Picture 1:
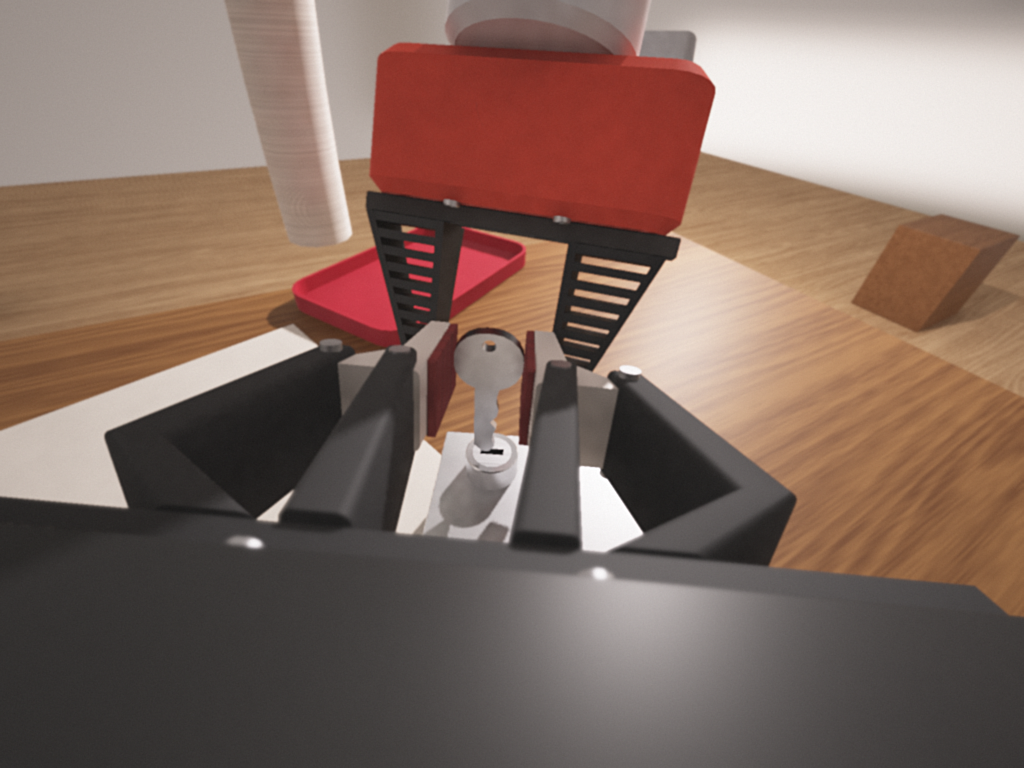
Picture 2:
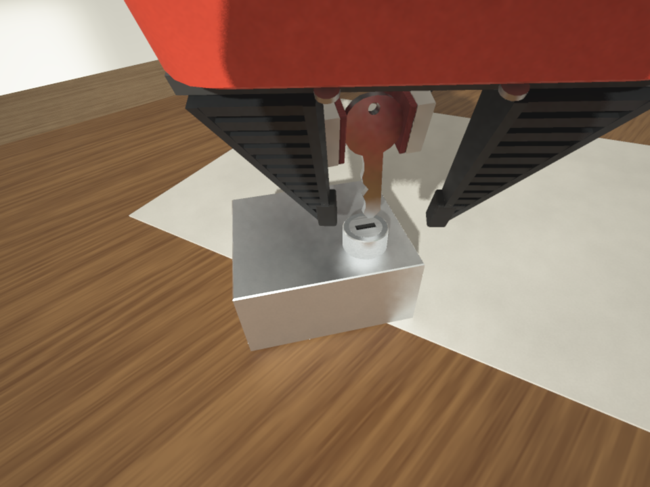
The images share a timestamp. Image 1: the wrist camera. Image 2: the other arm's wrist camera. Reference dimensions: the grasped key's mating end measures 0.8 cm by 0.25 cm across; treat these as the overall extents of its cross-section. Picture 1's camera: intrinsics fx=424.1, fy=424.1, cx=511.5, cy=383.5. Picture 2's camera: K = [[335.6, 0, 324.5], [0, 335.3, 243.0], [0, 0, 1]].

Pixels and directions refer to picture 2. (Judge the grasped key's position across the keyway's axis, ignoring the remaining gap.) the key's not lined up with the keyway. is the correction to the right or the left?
to the left
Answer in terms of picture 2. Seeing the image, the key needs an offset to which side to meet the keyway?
The left
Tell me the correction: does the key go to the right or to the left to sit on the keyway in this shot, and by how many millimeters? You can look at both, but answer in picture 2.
To the left, 1.5 millimeters
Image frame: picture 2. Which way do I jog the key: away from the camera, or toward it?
toward
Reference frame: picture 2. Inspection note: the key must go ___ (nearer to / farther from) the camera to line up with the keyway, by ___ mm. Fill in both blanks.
Nearer to, 2.5 mm
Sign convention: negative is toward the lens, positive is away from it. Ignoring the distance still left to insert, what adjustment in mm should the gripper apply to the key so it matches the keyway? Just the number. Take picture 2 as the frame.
-2.5
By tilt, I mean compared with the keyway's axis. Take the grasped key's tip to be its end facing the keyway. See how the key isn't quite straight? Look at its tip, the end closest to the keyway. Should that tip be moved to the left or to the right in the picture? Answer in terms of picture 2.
Left
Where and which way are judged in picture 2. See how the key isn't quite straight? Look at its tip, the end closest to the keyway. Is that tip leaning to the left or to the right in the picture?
Right
